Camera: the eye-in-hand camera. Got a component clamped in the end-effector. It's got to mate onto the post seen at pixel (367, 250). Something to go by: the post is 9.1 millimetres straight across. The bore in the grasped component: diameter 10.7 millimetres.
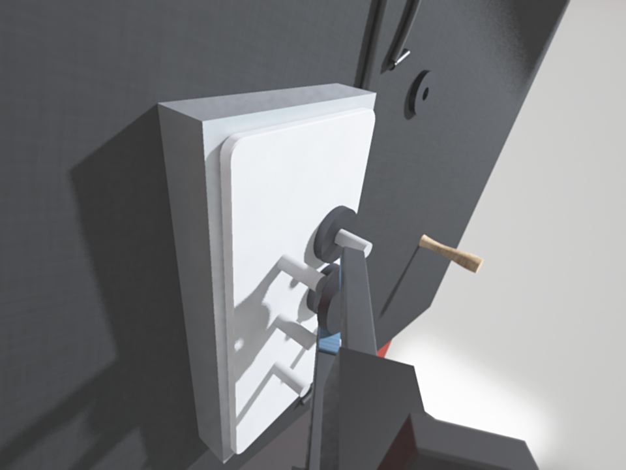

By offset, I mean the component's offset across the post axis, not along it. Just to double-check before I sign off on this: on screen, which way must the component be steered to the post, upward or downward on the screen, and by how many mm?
Upward, 29.6 mm

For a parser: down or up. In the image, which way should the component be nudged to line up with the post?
up

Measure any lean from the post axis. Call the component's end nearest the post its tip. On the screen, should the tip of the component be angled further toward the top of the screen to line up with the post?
Yes

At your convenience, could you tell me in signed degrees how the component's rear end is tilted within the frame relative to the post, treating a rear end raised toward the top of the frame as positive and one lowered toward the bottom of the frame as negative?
+7°

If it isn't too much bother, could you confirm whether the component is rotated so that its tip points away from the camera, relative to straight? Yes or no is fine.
Yes

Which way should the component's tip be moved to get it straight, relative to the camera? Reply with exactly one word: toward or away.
toward

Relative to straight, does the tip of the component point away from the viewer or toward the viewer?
away

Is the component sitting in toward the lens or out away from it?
in

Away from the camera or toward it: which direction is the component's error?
Toward the camera.
